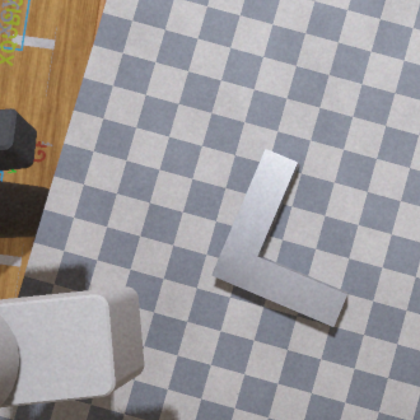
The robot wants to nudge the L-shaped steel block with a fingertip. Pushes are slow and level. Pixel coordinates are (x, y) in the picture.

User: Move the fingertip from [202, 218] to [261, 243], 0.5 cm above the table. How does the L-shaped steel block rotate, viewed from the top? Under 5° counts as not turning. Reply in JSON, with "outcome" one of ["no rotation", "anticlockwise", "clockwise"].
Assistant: {"outcome": "no rotation"}
